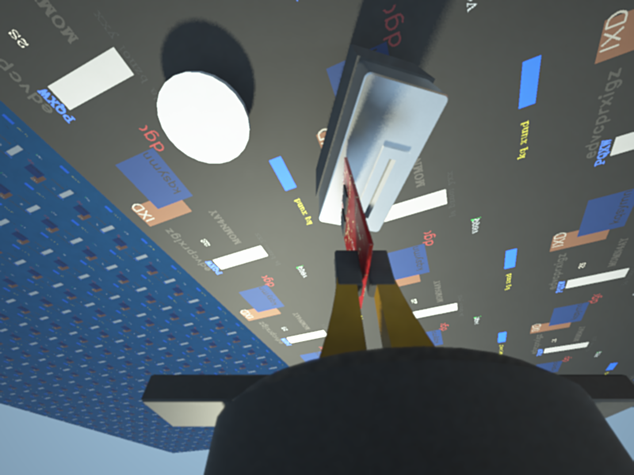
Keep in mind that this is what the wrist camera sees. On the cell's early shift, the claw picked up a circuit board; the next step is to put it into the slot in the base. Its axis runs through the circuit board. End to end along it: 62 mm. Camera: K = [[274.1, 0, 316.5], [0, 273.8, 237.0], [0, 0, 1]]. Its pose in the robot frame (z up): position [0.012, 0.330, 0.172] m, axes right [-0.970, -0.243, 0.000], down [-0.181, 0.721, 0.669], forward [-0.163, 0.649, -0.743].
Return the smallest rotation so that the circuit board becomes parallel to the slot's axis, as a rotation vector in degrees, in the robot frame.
[-1, 3, 0]
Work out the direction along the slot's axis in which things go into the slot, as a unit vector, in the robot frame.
[0.00, 0.00, -1.00]
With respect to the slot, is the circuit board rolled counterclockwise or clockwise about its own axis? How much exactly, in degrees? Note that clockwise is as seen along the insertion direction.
14 degrees counterclockwise
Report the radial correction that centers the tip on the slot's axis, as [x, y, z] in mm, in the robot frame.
[-19.6, -1.6, 0.0]
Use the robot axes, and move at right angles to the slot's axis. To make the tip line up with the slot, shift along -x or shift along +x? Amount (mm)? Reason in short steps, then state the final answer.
Move right ≈ 17.7 mm, along [-0.86, -0.51, 0.00]
Move farther from the camera ≈ 8.5 mm, along [-0.51, 0.86, 0.00]
x: 17.7 × -0.86 + 8.5 × -0.51 = -19.6 mm
=> 19.6 mm -x
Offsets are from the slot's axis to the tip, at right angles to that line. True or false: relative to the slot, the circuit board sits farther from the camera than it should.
False
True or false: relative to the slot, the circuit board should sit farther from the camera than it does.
True
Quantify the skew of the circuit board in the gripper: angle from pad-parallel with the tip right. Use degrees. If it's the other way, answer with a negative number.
-3
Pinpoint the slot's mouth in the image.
(377, 191)
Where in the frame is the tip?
(343, 189)
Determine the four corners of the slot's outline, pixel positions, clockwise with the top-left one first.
(389, 158), (395, 160), (368, 218), (362, 217)
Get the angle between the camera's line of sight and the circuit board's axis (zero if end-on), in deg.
33
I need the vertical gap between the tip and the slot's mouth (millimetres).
2.8
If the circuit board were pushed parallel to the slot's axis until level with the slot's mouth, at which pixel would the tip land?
(342, 186)
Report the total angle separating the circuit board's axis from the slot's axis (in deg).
3
